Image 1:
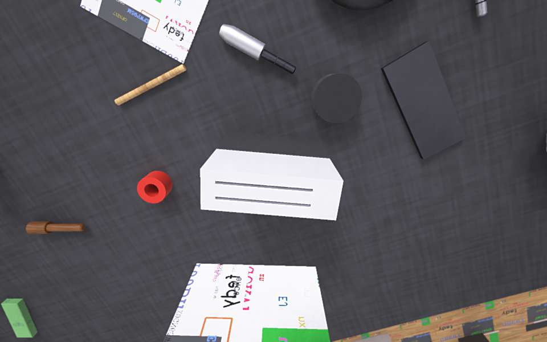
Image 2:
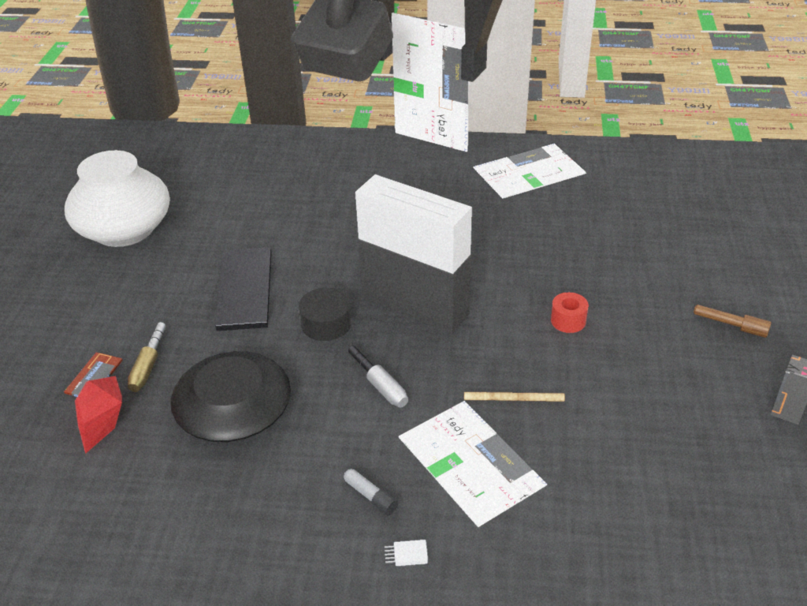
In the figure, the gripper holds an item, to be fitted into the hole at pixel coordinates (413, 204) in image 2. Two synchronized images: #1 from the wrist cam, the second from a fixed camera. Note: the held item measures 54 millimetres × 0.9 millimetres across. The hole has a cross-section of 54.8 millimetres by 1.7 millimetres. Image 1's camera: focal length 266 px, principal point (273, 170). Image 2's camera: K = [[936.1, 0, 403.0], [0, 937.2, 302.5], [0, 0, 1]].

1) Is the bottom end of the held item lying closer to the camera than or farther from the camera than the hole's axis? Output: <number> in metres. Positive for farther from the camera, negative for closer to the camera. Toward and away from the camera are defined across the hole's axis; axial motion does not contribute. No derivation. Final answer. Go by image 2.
0.019
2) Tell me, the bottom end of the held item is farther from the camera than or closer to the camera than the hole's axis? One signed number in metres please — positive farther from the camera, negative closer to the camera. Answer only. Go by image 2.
0.019
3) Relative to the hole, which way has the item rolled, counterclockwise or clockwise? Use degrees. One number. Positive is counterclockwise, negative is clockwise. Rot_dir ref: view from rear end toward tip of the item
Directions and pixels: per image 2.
4
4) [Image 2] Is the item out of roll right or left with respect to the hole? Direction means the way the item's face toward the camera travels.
Right
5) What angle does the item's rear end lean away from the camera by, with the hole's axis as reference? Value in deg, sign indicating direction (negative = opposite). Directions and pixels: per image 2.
0
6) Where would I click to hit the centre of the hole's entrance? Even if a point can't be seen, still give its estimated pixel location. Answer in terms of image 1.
(264, 186)
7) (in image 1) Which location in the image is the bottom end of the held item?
(256, 265)
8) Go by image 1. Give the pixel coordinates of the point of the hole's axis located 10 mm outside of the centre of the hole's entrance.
(263, 194)
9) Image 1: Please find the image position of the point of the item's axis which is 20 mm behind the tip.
(252, 301)
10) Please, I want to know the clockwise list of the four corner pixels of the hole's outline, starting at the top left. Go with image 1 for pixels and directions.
(216, 181), (311, 189), (311, 192), (216, 184)
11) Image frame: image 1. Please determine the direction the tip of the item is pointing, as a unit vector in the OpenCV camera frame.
[0.02, -0.34, 0.94]
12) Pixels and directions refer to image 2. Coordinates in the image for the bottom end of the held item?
(430, 141)
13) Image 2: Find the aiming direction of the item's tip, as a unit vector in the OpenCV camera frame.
[0.02, 0.75, 0.66]
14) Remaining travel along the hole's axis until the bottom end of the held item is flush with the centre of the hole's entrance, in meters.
0.038 m
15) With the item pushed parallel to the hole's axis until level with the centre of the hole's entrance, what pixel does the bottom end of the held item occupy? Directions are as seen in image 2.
(431, 188)
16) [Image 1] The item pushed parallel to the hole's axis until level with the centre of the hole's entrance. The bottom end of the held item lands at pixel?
(260, 222)
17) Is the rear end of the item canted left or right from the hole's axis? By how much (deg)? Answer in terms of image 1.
0°
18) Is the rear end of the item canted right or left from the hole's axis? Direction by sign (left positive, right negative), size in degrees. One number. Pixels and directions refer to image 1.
0
